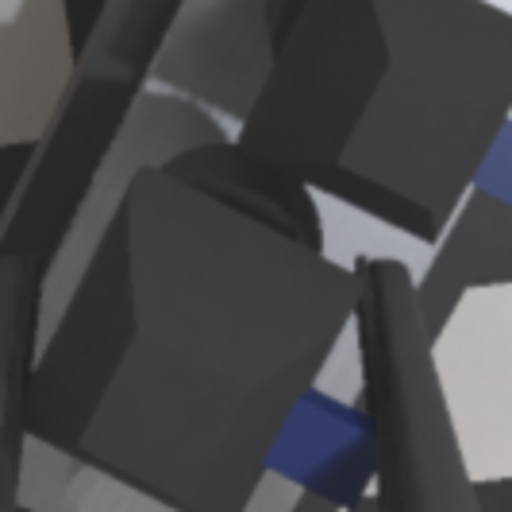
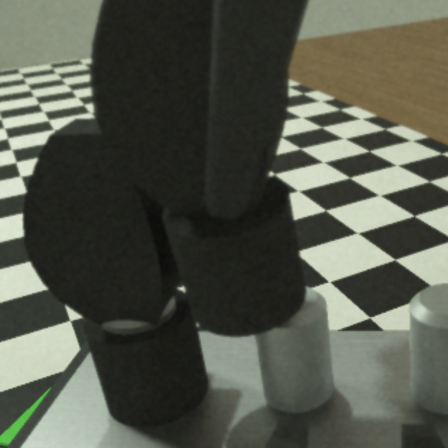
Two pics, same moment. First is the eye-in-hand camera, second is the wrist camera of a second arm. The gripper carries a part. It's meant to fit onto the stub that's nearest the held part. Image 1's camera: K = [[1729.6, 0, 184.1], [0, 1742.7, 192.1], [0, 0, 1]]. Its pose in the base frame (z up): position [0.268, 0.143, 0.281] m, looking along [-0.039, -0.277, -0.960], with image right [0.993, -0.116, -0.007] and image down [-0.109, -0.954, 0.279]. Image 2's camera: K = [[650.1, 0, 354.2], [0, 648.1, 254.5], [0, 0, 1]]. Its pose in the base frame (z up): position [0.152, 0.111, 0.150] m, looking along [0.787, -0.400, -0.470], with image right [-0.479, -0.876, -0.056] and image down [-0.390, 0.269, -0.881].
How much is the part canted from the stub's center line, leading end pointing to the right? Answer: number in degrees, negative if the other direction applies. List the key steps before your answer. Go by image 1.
Leading end at [225, 239]
50 mm back along its center line: [183, 361]
If it were straight, that would be at [233, 402]
The difference has a component of 47.9 px to the left
At about 10.65 px/mm, that's 47.9 / 10.65 = 4.5 mm
Its back end leans asin(4.5 / 50) = 5° that way, so its leading end points to the right
Answer: 5

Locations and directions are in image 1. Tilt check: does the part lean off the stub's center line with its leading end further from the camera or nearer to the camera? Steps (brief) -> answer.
Leading end at [225, 239]
50 mm back along its center line: [183, 361]
If it were straight, that would be at [233, 402]
The difference has a component of 42.8 px nearer to the camera
At about 9.98 px/mm, that's 42.8 / 9.98 = 4.3 mm
Its back end leans asin(4.3 / 50) = 5° that way, so its leading end points further from the camera
Answer: further

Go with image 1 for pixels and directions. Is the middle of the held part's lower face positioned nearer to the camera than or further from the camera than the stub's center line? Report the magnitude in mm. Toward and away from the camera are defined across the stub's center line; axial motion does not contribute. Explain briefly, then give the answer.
Image 1: leading end at [225, 239], stub at [242, 296]
Image 2: leading end at [249, 299], stub at [288, 299]
Let g be the gap along the axis, d the offset away from image 1's camera, and s the offset to the right in image 1
s ≈ -1.7 mm
In image 1 it looks -7.0 mm out along the axis: 0.34 g + 0.94 d + 0.01 s = -7.0
In image 2 it looks 0.9 mm out along the axis: 0.85 g + 0.15 d + 0.5 s = 0.9
Solving: g = 3.6 mm, d = -8.7 mm
Answer: nearer, 8.7 mm
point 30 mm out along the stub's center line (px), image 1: [249, 389]
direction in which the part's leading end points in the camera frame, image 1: [0.10, -0.20, 0.97]
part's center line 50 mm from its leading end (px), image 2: [192, 61]
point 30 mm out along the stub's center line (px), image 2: [272, 168]
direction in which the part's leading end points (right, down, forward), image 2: [0.09, 0.82, 0.57]
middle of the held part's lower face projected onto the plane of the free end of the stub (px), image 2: [252, 314]
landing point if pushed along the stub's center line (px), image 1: [225, 230]

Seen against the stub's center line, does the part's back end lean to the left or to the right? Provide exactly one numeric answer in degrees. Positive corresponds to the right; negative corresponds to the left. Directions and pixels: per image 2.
-3

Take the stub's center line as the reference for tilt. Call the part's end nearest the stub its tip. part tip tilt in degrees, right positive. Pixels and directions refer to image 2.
3

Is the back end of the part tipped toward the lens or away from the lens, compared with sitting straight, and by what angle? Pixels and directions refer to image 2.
Toward the lens, 6°

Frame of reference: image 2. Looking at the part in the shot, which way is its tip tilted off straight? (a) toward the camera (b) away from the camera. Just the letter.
b
